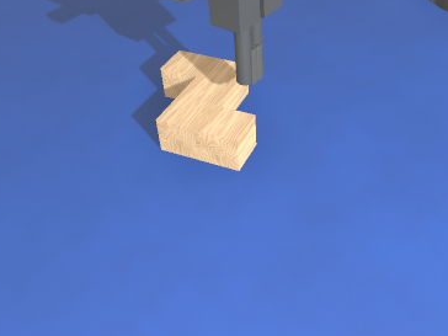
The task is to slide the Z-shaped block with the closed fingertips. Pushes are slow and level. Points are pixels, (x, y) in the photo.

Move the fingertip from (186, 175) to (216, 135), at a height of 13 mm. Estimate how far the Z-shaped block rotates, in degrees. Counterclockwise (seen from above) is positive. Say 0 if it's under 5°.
11

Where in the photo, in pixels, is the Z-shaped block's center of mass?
(206, 104)
